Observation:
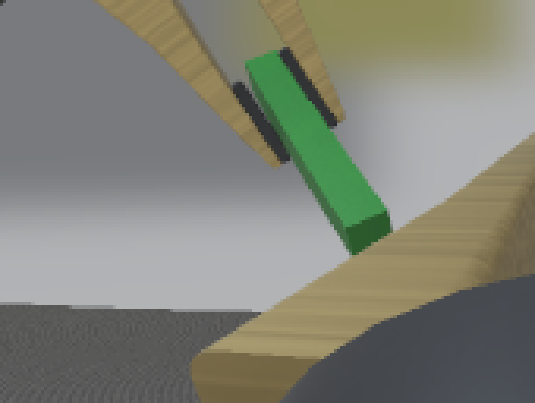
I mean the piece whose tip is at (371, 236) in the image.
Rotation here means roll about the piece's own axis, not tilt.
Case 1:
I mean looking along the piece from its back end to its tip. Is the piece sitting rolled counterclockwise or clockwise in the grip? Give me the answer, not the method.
Counterclockwise
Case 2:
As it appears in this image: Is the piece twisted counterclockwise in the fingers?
No
